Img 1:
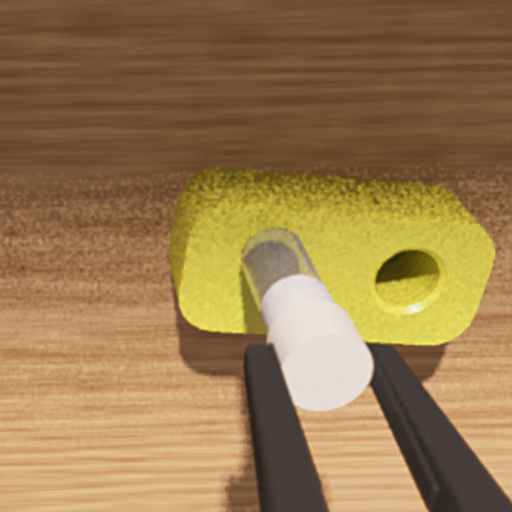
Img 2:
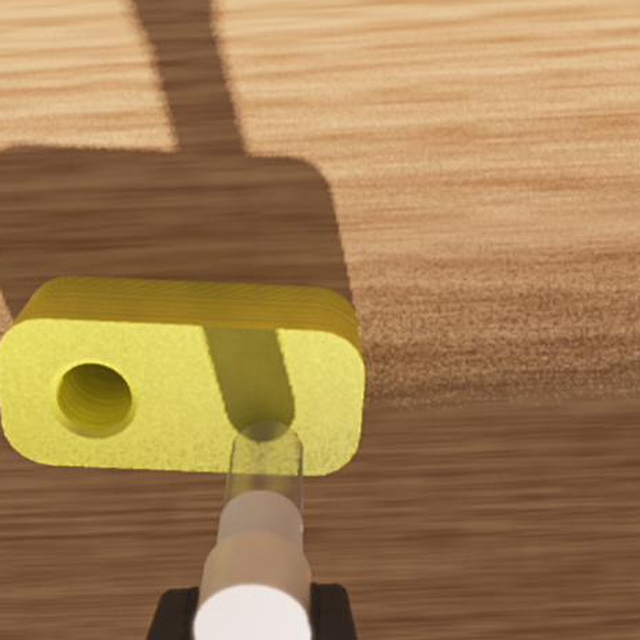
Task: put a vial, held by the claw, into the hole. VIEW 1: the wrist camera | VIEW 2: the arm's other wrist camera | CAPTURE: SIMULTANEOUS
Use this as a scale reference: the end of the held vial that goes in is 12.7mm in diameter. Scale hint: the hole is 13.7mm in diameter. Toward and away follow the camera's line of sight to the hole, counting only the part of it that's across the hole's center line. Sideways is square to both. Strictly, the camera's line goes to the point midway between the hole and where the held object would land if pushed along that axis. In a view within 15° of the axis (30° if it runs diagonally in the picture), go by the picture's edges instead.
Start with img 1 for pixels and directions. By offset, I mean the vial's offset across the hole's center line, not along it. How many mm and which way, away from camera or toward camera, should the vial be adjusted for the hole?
23.8 mm away from the camera.
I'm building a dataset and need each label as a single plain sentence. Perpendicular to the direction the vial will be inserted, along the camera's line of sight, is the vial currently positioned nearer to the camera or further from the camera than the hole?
It is positioned nearer to the camera.
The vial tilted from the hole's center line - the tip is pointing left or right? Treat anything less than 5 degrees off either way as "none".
none
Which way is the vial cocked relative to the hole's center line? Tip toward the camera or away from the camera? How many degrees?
0 degrees
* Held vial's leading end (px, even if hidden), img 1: (271, 253)
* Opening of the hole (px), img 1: (408, 281)
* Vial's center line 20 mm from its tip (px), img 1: (293, 301)
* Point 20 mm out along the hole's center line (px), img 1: (439, 330)
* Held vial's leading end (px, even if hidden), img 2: (267, 448)
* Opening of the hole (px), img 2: (92, 400)
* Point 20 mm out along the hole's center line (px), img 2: (66, 460)
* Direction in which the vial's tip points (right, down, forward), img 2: [0.02, -0.40, 0.92]
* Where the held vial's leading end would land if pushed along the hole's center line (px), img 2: (268, 437)
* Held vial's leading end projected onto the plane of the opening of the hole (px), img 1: (267, 245)
